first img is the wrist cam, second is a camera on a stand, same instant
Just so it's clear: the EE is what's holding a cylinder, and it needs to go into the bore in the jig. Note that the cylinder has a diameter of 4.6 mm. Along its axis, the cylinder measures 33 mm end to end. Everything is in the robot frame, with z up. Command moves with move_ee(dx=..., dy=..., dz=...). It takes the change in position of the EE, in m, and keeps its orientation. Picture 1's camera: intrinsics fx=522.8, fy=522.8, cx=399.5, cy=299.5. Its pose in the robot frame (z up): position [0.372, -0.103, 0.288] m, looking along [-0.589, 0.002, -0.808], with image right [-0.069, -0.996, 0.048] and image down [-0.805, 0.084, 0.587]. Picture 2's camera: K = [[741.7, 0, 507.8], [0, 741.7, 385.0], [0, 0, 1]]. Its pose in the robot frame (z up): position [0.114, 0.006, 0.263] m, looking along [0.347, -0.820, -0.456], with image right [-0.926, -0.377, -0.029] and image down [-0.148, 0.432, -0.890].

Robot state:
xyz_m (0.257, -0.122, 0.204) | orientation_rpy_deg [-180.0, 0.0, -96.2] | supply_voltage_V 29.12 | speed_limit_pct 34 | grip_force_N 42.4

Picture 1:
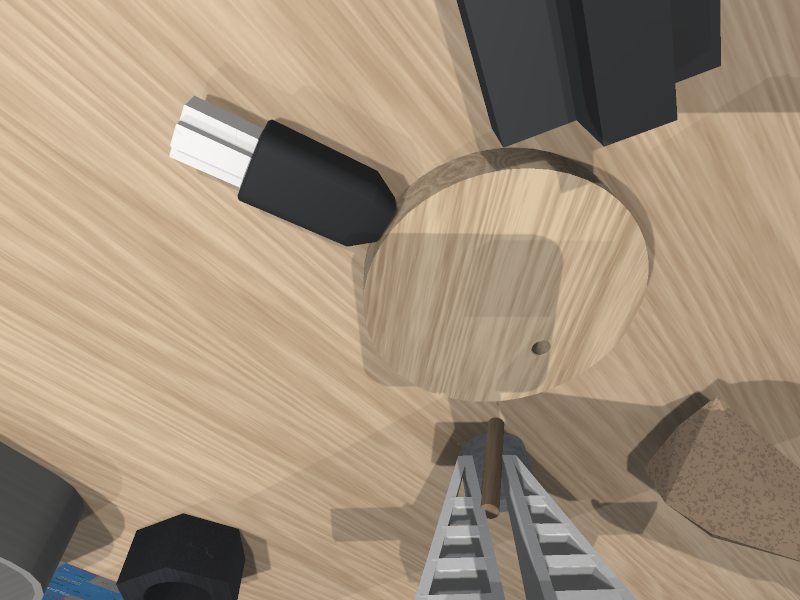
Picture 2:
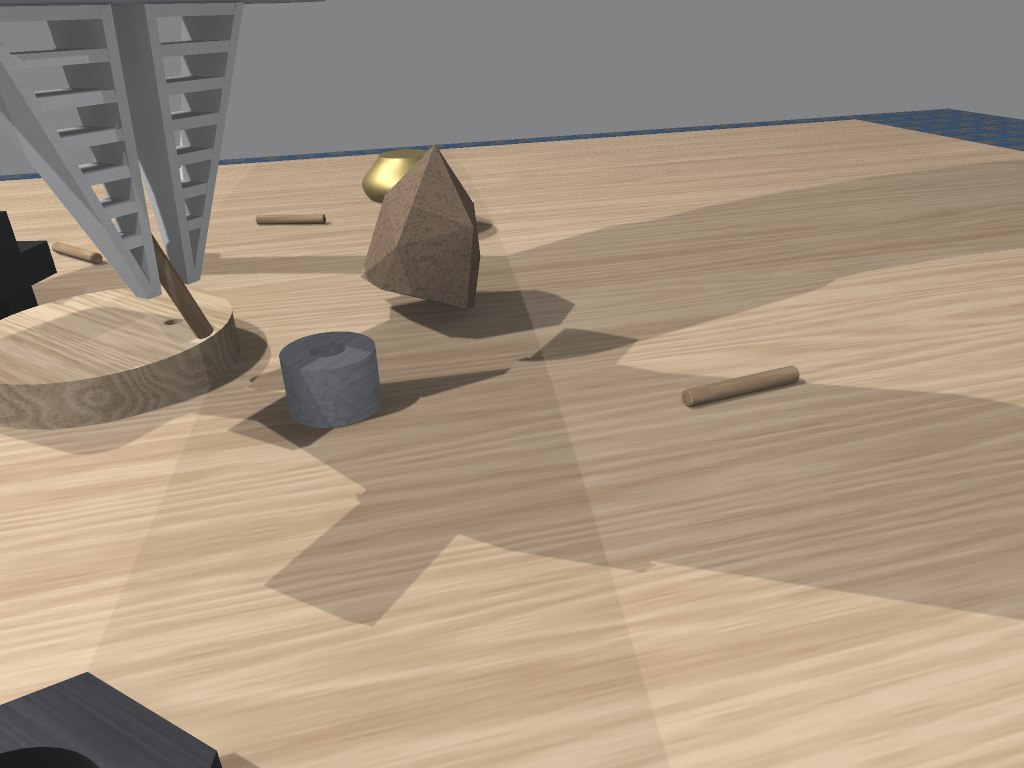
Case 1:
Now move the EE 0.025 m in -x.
move_ee(dx=-0.025, dy=0.000, dz=0.000)
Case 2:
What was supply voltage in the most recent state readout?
29.12 V
